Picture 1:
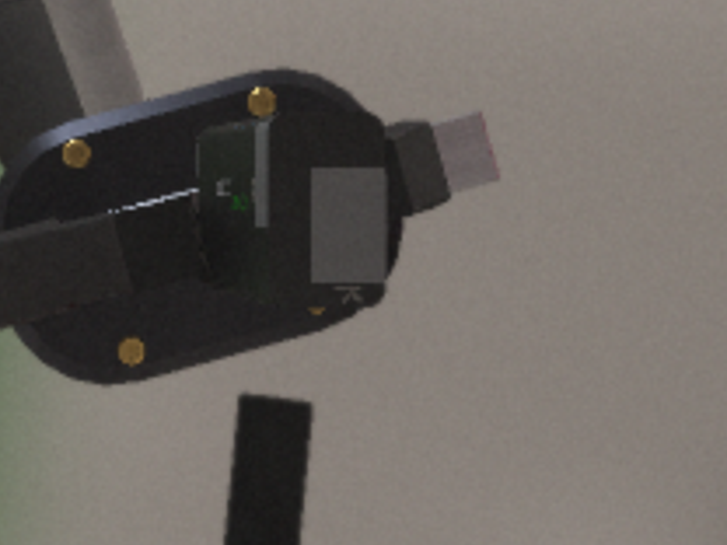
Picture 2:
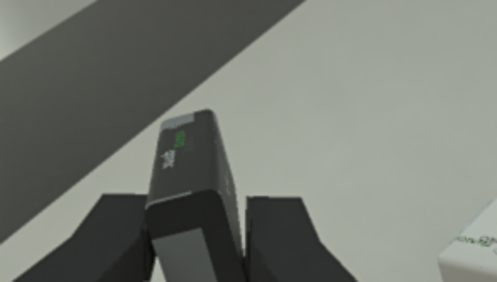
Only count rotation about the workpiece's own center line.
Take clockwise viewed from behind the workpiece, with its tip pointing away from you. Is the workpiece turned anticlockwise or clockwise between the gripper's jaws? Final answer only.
anticlockwise
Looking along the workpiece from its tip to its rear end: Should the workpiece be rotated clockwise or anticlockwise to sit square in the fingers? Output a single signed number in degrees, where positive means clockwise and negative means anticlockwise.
-15
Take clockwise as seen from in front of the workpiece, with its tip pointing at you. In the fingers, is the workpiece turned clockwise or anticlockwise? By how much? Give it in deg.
clockwise, 15 deg
